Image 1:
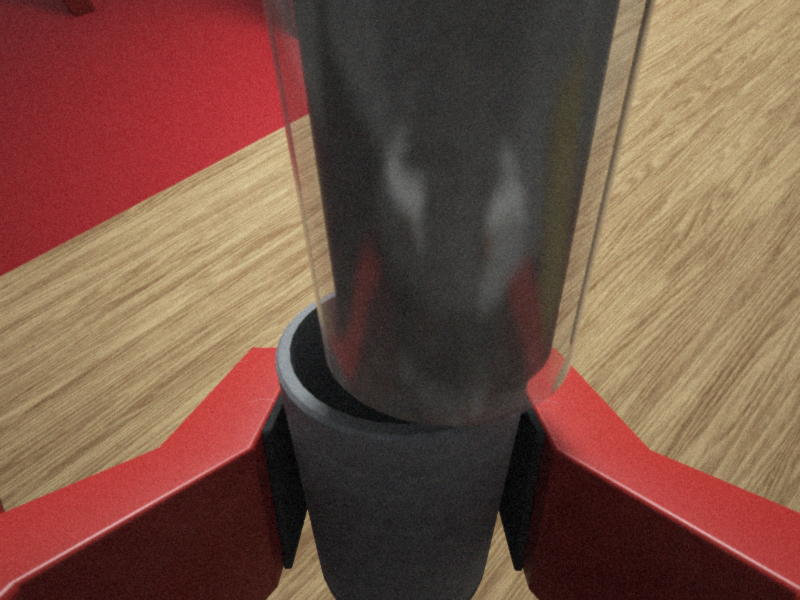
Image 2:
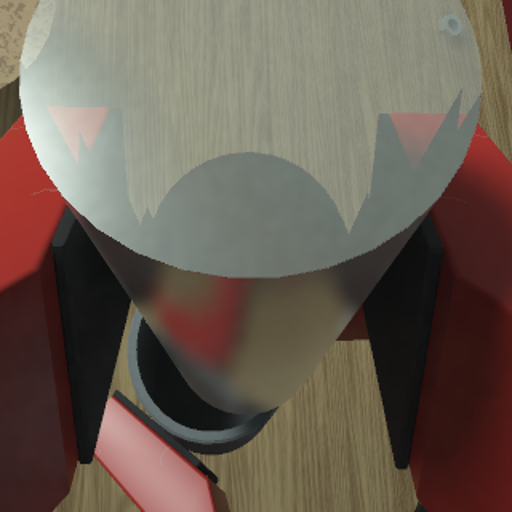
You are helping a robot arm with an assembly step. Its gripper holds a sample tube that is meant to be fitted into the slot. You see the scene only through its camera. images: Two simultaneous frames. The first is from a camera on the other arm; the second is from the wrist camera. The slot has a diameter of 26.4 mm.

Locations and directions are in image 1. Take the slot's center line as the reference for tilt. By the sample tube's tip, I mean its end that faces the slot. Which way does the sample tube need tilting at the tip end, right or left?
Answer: Left
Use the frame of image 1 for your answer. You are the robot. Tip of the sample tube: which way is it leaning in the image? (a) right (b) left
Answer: a
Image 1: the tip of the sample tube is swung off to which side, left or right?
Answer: right
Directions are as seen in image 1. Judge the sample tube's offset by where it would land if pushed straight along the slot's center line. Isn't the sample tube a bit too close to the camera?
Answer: Yes
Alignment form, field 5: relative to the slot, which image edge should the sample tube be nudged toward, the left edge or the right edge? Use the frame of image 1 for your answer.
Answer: Left edge
